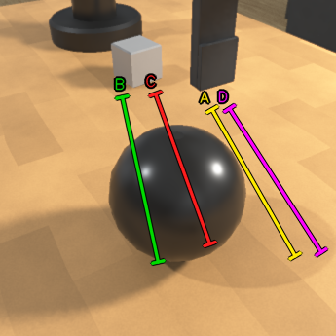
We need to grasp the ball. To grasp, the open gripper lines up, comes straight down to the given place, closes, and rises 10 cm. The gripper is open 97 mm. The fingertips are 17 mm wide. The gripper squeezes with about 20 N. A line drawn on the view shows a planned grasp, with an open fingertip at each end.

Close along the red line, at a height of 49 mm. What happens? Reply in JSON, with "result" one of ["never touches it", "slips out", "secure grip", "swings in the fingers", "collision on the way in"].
{"result": "slips out"}
